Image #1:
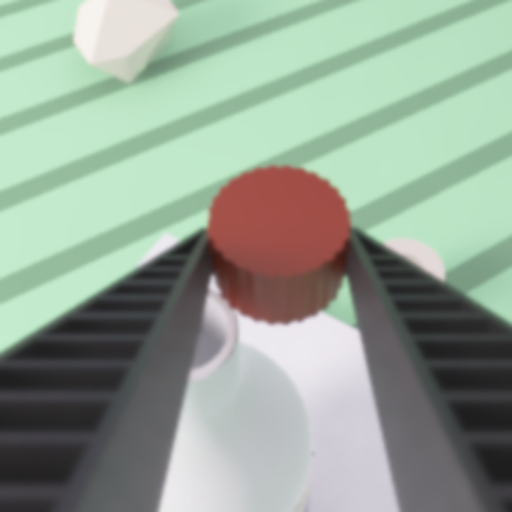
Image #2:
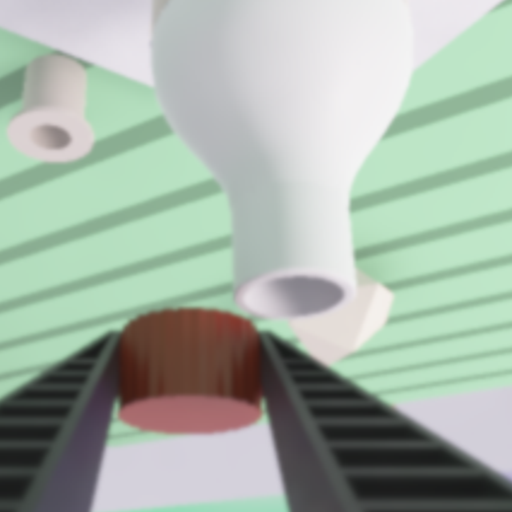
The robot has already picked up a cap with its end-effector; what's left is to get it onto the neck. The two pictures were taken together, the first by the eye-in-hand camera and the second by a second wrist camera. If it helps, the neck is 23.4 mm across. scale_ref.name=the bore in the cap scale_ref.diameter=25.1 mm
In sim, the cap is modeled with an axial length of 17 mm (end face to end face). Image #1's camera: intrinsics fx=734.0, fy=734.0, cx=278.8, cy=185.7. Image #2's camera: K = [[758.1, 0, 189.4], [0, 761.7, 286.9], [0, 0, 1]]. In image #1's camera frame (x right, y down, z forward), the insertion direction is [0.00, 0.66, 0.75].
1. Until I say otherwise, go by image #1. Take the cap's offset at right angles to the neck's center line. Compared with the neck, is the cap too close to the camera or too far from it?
Too far

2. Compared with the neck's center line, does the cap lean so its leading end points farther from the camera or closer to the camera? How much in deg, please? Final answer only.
0°

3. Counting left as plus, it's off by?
-21.5 mm
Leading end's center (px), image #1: (279, 268)
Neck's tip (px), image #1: (182, 330)
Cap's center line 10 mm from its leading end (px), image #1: (279, 239)
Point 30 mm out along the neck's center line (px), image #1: (165, 241)
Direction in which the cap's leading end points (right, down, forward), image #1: [0.00, 0.66, 0.75]
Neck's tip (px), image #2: (294, 297)
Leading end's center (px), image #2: (189, 334)
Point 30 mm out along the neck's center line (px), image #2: (304, 455)
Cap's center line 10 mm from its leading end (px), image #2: (189, 380)
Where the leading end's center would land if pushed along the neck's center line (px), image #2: (189, 325)
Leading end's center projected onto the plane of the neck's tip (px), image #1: (279, 273)

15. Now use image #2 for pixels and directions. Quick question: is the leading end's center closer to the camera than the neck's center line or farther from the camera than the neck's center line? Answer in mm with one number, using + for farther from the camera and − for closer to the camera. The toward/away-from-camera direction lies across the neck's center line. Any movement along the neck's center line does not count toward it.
12.7

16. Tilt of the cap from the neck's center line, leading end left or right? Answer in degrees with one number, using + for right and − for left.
0
